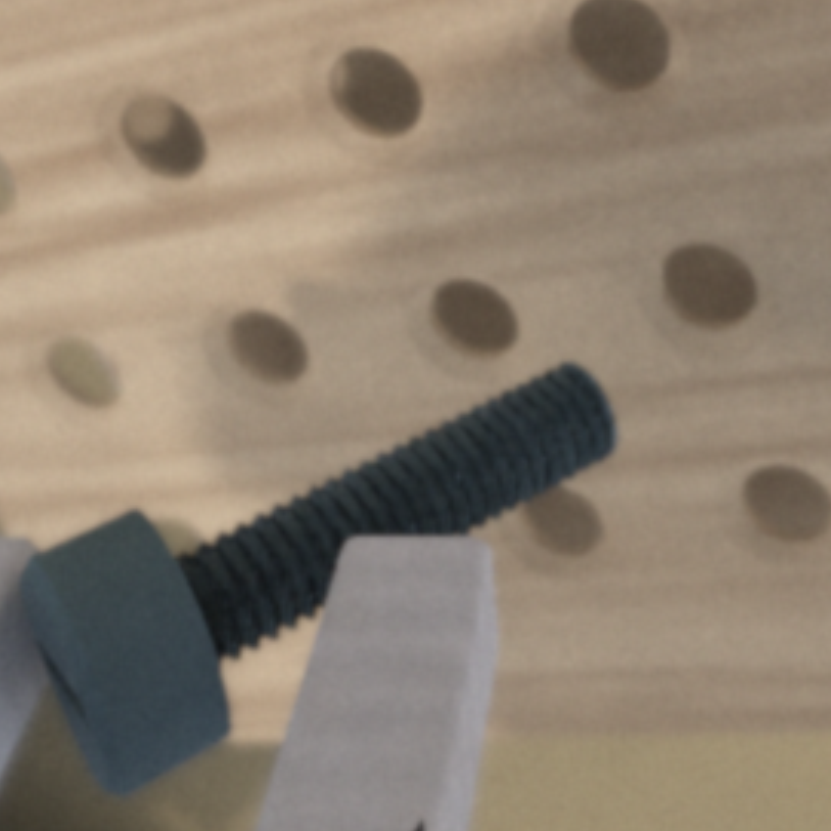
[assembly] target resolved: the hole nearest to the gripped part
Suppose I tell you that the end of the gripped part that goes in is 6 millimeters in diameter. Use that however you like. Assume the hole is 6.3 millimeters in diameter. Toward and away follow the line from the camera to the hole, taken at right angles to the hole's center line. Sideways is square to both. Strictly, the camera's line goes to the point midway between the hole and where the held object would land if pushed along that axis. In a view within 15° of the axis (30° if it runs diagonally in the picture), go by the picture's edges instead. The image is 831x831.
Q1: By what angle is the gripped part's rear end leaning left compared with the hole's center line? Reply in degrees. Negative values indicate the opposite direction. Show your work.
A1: Leading end at x=588, y=408
20 mm back along its center line: x=251, y=583
If it were straight, that would be at x=438, y=691
The difference has a component of 226.9 px left
At about 21.56 px/mm, that's 226.9 / 21.56 = 10.5 mm
Its rear end leans asin(10.5 / 20) = 32° that way, so its leading end points right
So: 32

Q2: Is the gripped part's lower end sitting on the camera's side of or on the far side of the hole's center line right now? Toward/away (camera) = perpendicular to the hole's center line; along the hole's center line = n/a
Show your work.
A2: Leading end at x=588, y=408, hole at x=703, y=295
Gap along the axis ≈ 9.1 mm
Pushed straight in, it lands at x=637, y=315
Its miss has a component of 47.9 px away from the camera
Scale that way ≈ 13.01 px/mm
Offset = 47.9 / 13.01 = 3.7 mm
So: Far side

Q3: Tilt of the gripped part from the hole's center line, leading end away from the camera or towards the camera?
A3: Towards
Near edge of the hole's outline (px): x=723, y=258
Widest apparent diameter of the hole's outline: 104 px
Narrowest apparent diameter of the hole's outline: 83 px
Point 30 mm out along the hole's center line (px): x=518, y=690
